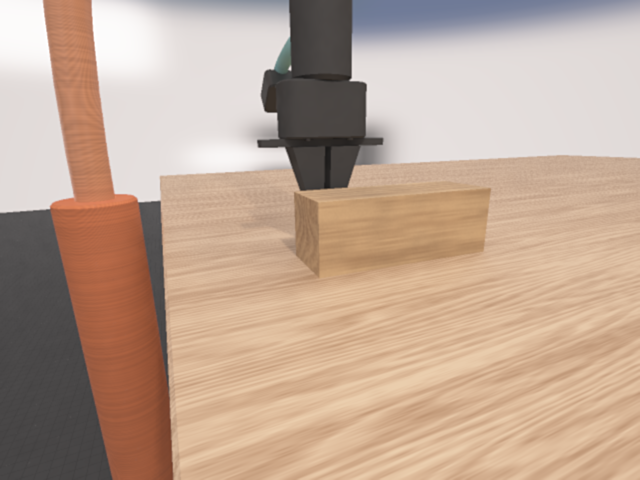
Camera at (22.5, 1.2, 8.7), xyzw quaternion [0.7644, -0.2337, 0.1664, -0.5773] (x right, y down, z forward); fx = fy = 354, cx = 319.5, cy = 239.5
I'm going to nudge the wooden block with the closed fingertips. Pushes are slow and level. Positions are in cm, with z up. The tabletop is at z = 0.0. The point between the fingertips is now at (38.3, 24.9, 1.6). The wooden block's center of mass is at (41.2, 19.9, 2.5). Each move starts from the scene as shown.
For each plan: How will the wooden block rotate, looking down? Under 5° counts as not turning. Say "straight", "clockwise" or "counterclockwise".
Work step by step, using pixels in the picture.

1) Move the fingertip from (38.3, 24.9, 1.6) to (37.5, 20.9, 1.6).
Center of mass: (391, 222)
Path: (323, 226) to (344, 239)
Looking along the push, its line passes 3.8 cm right of the center of mass.
Pushing on the right turns it counterclockwise.
Answer: counterclockwise

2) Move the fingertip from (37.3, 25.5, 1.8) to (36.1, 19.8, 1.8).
Center of mass: (391, 222)
Path: (308, 224) to (338, 242)
Looking along the push, its line passes 5.0 cm right of the center of mass.
Pushing on the right turns it counterclockwise.
Answer: counterclockwise

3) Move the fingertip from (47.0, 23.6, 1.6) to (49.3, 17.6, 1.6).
Center of mass: (391, 222)
Path: (408, 215) to (482, 224)
Looking along the push, its line passes 6.8 cm left of the center of mass.
Pushing on the left turns it clockwise.
Answer: clockwise

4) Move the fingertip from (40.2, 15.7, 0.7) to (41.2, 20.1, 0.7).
Center of mass: (391, 222)
Path: (426, 262) to (388, 244)
The line of the push goes through the center of mass.
That leaves almost no lever to turn it.
Answer: straight

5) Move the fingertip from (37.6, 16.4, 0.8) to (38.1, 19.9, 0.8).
Center of mass: (391, 222)
Path: (389, 265) to (359, 250)
Looking along the push, its line passes 3.0 cm left of the center of mass.
Pushing on the left turns it clockwise.
Answer: clockwise
